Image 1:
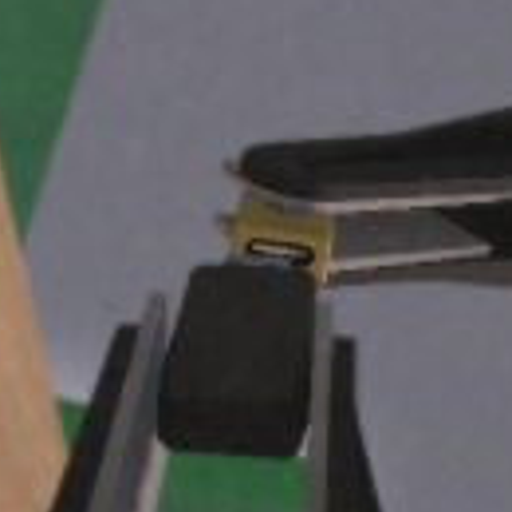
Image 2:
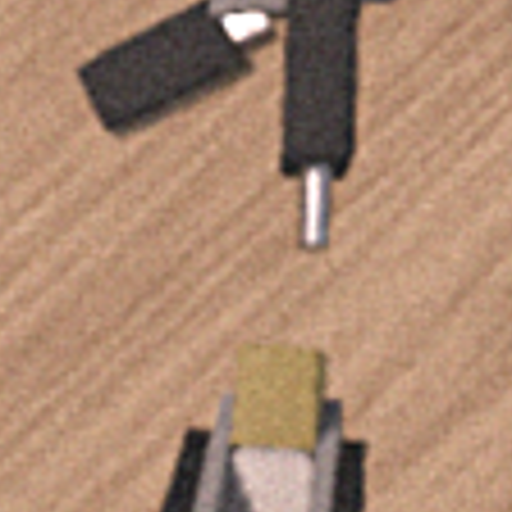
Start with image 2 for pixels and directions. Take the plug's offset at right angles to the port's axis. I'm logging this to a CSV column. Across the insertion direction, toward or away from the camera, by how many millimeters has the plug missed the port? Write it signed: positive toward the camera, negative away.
-2.2
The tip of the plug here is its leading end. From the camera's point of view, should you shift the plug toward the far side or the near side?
The near side
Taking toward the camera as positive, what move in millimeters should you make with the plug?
2.2 mm
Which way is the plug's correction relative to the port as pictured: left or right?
Left
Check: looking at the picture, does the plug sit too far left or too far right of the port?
Too far right
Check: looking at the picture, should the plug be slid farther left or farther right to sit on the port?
Farther left
